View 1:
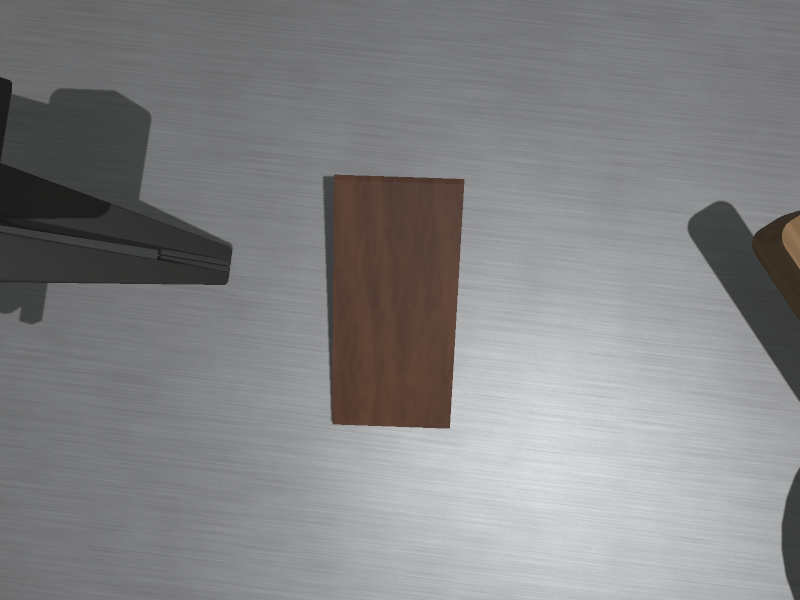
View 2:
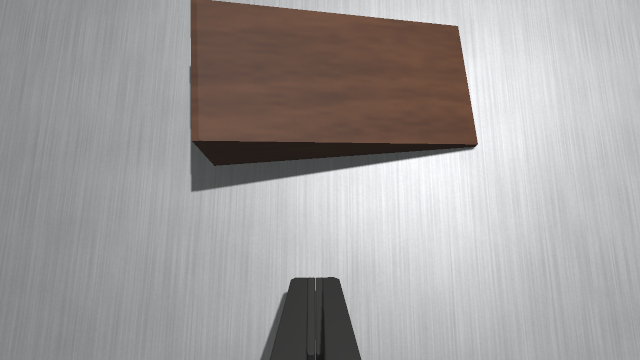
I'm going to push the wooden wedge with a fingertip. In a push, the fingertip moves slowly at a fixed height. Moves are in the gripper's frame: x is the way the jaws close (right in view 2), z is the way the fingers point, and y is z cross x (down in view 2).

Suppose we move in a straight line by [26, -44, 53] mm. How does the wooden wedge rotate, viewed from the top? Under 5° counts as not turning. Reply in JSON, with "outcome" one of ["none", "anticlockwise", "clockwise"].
{"outcome": "anticlockwise"}

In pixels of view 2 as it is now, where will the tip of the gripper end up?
[390, 75]

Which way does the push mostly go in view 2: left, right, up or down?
up

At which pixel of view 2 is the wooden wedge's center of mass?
[305, 86]
